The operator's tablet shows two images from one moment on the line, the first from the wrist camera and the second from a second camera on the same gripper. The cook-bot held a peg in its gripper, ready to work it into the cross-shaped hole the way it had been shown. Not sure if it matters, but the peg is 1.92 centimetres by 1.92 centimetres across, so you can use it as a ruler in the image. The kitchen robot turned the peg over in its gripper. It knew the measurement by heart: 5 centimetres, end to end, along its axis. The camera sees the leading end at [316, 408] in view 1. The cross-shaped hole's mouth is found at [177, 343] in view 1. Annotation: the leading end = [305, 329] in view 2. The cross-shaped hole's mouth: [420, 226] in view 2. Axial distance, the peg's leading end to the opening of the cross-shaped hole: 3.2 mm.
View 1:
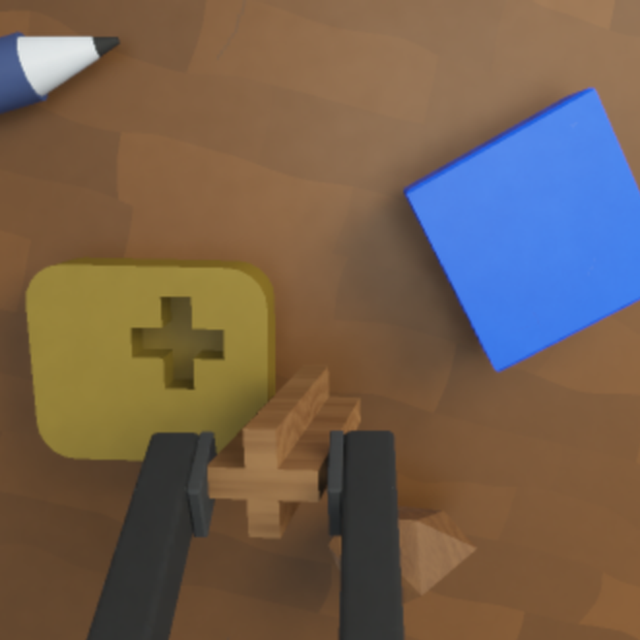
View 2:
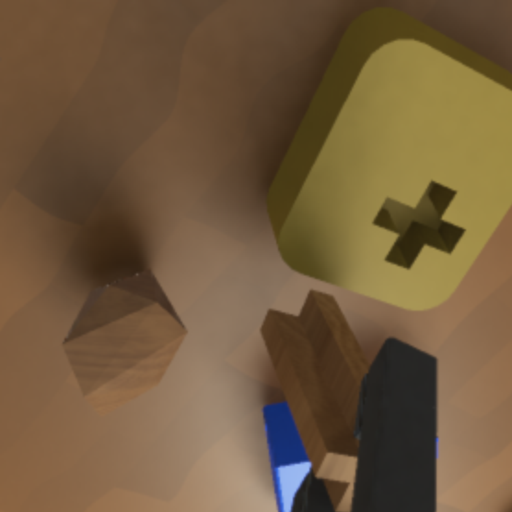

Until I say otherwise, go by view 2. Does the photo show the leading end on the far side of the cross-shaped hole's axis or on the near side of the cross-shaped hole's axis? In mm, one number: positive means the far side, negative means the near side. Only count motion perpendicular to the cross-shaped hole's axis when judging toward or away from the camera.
11.8
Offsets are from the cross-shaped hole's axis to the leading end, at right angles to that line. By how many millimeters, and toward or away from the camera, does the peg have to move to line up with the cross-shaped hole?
11.8 mm toward the camera.
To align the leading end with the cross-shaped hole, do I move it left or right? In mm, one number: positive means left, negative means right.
-31.2
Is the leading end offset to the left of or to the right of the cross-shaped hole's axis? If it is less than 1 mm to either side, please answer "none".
left
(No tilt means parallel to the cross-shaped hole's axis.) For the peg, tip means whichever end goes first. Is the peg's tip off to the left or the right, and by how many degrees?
The left, 5°
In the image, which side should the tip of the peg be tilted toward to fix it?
Right
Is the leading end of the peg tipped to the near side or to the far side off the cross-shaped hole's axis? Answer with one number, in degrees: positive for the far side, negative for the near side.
5
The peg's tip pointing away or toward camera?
away
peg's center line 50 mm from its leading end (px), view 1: [261, 484]
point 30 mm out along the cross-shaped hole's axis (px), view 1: [144, 373]
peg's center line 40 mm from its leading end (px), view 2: [354, 439]
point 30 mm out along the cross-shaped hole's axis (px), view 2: [462, 310]
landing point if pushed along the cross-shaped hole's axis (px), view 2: [302, 321]
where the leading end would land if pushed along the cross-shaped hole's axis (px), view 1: [317, 405]
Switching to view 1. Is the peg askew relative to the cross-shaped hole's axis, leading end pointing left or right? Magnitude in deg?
right, 7 degrees
